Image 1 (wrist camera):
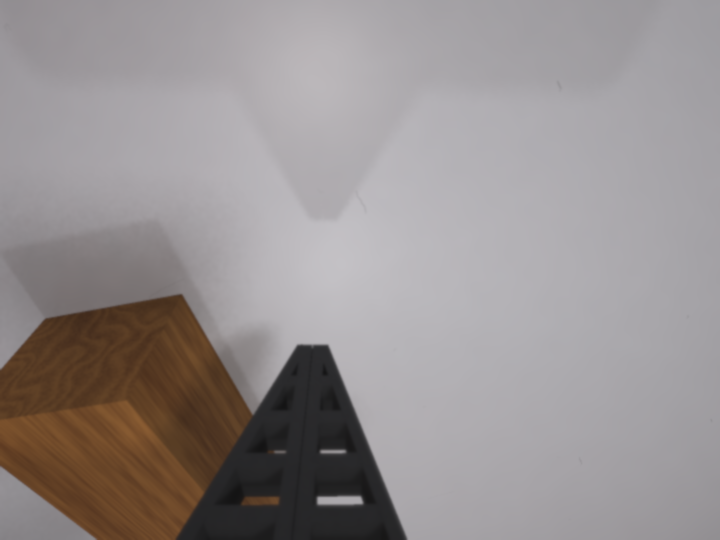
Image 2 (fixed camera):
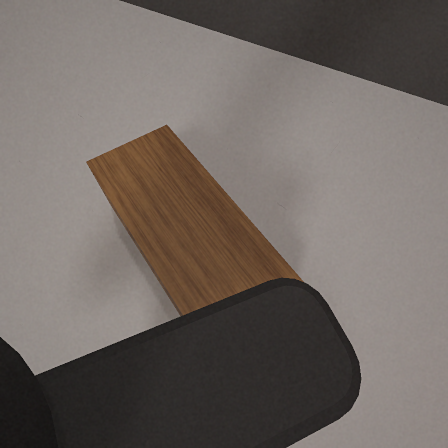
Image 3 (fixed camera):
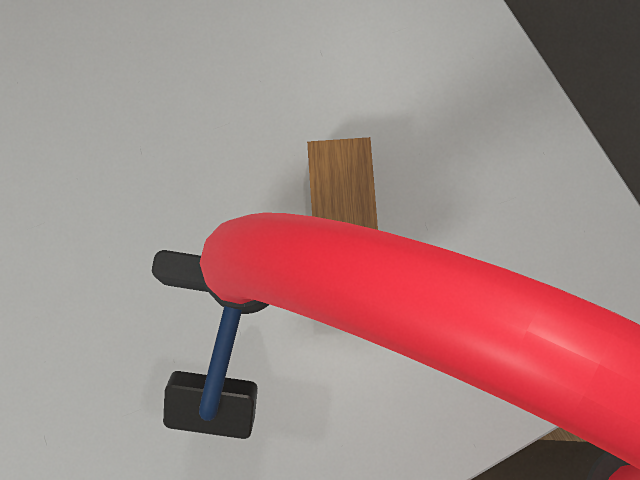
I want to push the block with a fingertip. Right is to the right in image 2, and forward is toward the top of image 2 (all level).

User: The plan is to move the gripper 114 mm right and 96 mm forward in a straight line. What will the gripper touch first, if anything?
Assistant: The block
